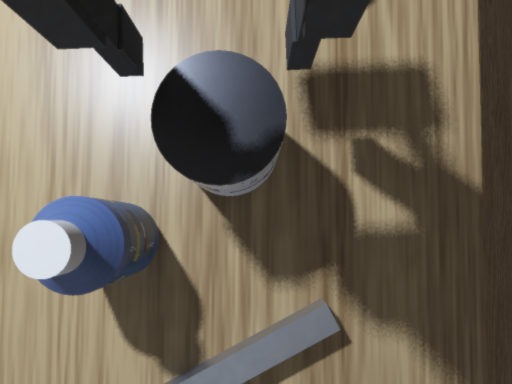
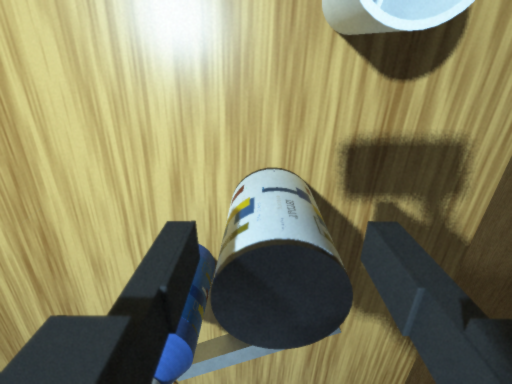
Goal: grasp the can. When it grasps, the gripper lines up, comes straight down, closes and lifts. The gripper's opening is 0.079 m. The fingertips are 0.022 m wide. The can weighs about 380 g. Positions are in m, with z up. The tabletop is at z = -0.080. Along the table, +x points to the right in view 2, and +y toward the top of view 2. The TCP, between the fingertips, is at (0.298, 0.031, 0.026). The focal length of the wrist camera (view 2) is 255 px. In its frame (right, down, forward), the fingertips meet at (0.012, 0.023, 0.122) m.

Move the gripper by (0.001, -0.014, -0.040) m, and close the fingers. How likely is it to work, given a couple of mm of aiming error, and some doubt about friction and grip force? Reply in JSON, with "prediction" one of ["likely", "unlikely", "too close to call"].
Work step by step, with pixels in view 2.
Open fingertips: (215, 222) and (338, 222)
Their height above the table: 0.066 m
Way in: clear.
The fingers overlap it by 0.044 m from their tips.
Width at the pads: 0.069 m
Once gripped, the pads press on it about 20° from head-on.
Weight: about 380 g
Center of mass: (275, 241), 0.023 m horizontally from the middle of where it's gripped
The pads can hold that.
Answer: {"prediction": "likely"}
